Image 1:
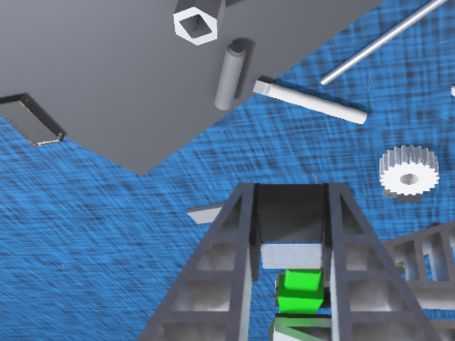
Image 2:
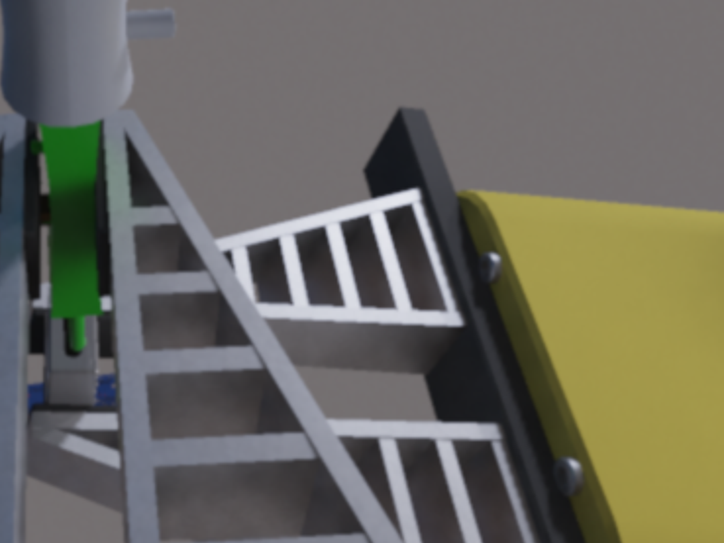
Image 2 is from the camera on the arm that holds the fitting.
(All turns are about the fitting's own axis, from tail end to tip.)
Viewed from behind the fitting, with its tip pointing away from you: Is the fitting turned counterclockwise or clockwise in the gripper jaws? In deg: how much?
2.4° counterclockwise
